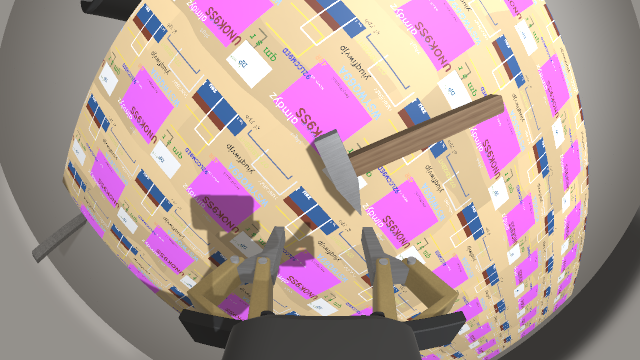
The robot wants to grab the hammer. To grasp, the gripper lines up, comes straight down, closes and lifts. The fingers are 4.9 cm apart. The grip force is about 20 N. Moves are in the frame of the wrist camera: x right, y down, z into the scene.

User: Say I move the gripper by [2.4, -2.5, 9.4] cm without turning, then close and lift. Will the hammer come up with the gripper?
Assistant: Yes.

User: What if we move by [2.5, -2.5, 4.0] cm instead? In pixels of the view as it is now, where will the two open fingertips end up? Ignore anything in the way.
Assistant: [323, 191] and [383, 191]

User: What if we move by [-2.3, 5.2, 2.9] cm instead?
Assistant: [265, 284] and [324, 287]
